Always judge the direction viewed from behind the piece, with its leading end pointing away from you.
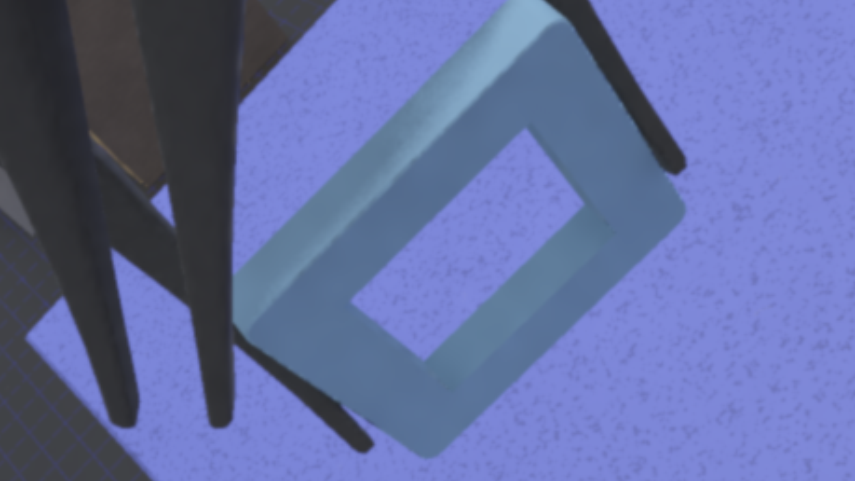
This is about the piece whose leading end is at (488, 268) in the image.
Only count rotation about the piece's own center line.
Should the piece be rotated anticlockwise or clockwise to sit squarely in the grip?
anticlockwise

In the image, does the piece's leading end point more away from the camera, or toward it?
toward

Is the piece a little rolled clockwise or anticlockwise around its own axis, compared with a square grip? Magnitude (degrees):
clockwise, 4.5°
